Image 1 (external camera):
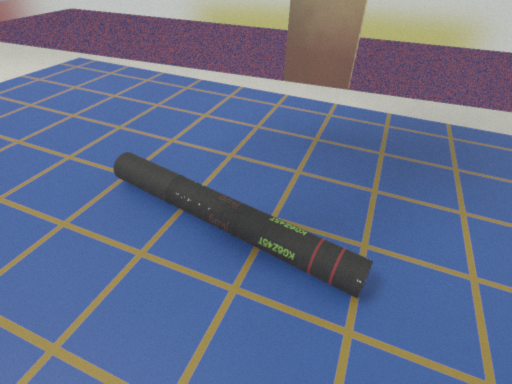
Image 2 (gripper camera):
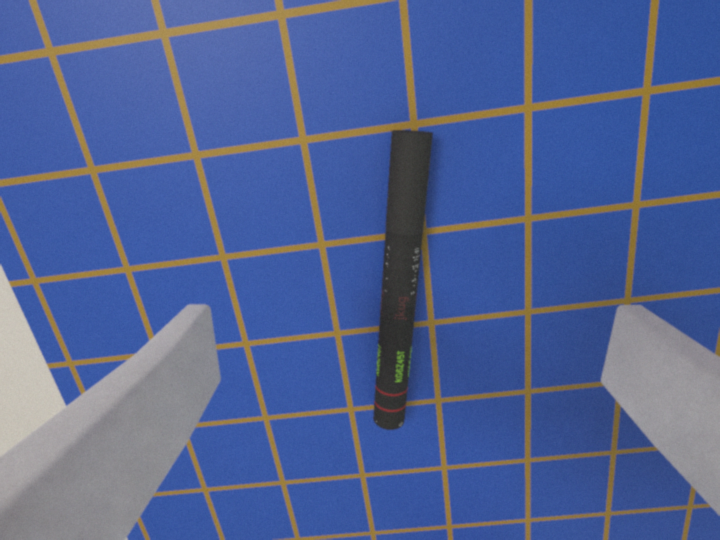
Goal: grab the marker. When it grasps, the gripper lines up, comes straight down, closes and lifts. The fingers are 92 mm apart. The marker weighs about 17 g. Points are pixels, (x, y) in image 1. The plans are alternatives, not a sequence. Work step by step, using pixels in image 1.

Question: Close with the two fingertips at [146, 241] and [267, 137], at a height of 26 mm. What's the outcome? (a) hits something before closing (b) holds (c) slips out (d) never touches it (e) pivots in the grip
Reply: Way in: clear.
Between the pads: nothing. They close 10 mm short of it.
Answer: d

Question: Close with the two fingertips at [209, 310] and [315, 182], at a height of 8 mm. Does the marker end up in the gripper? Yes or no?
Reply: Way in: clear.
The fingers overlap it by 8 mm from their tips.
Width at the pads: 15 mm
Once gripped, the pads press on it about 5° from head-on.
Weight: about 17 g
Center of mass: [222, 211], 28 mm horizontally from the middle of where it's gripped
The pads can hold that.
Answer: Yes

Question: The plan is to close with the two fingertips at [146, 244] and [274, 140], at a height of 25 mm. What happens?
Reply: Way in: clear.
Between the pads: nothing. They close 9 mm short of it.
Answer: The fingers miss it, and close on air.
